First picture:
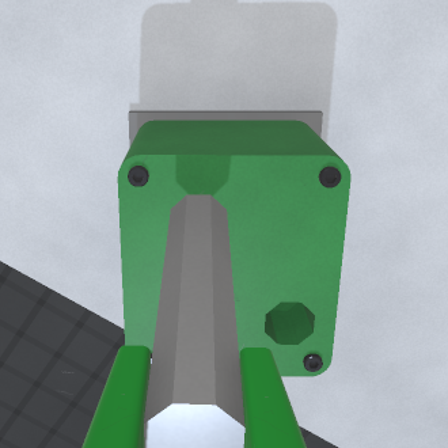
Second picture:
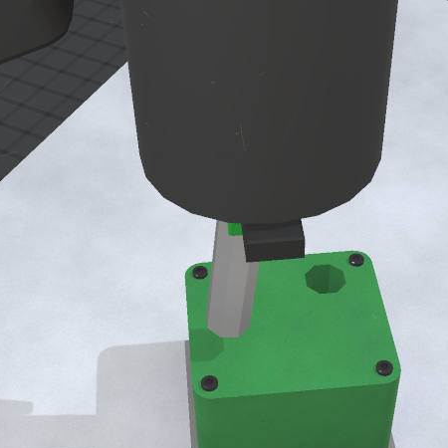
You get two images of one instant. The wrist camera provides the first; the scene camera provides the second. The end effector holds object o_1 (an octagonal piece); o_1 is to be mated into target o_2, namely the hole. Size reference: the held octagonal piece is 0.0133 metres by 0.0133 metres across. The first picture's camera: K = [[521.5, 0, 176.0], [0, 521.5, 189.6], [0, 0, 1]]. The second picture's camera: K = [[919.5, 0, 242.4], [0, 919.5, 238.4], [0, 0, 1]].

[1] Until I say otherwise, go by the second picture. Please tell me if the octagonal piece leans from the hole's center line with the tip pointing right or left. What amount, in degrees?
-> 6.7° left

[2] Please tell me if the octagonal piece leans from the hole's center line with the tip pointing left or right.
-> Left

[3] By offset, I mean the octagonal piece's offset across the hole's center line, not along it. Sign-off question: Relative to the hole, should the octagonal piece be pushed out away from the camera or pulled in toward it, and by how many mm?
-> Out away from the camera, 30.4 mm

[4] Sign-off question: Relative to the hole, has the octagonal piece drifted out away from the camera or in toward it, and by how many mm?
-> In toward the camera, 30.4 mm
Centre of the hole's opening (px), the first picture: [289, 323]
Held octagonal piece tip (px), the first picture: [198, 219]
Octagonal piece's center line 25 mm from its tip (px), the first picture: [197, 280]
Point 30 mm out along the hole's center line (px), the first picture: [311, 398]
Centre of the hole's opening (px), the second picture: [325, 278]
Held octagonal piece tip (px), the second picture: [227, 321]
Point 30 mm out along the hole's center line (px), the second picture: [329, 215]
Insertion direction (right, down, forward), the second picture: [0.02, 0.72, 0.70]
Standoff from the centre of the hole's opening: 11.8 mm
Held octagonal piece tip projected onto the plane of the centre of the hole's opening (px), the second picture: [228, 344]
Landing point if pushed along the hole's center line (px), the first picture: [198, 202]
